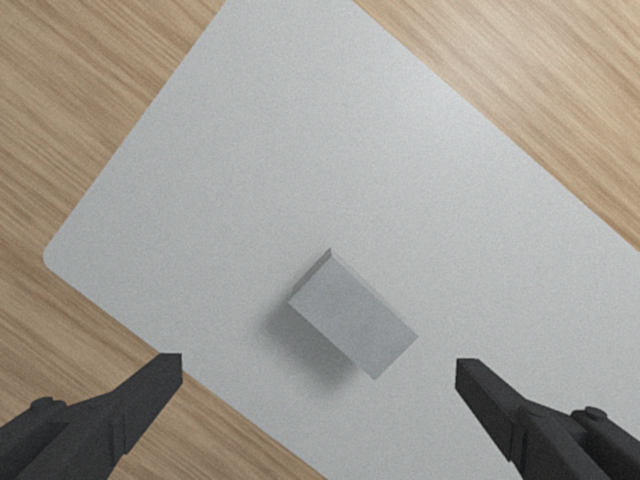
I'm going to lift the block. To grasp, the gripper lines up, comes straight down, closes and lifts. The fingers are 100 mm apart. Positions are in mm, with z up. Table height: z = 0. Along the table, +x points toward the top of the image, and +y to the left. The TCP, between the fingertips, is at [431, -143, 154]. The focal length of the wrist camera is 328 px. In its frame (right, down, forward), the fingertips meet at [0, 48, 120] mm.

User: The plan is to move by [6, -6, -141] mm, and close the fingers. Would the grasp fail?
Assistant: Yes
